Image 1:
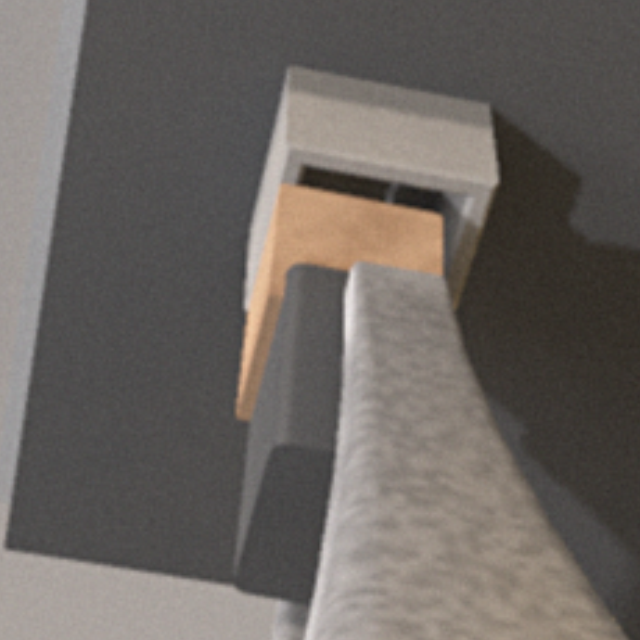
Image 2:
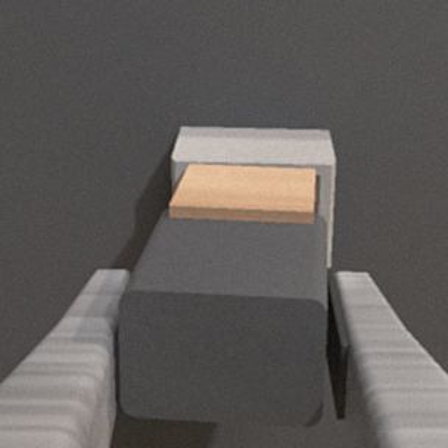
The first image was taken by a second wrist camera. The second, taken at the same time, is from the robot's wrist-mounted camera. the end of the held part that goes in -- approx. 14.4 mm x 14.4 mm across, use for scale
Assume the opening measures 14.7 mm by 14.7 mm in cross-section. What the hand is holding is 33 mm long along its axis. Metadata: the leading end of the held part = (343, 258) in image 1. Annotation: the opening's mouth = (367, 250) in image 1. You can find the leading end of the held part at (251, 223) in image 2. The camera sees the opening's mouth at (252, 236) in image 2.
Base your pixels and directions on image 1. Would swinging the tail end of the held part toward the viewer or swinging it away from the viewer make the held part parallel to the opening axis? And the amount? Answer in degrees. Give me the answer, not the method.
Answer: Toward, 3°
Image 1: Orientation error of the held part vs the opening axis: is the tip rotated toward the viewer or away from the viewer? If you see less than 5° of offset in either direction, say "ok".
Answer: ok
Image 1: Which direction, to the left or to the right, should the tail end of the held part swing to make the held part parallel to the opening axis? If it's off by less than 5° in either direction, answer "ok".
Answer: ok
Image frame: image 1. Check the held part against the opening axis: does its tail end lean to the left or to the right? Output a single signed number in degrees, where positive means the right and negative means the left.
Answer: -2
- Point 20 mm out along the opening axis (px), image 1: (370, 393)
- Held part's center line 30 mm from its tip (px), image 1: (329, 503)
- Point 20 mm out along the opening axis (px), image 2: (249, 312)
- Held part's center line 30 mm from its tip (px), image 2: (225, 342)
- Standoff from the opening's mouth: 0.2 cm
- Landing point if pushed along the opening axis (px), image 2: (251, 218)
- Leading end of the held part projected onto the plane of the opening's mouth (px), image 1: (343, 246)
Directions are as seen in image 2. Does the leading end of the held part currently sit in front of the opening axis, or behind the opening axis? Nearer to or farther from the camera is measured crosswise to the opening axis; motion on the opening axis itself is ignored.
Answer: In front
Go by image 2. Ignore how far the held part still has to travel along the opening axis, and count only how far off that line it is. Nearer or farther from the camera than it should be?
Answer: nearer
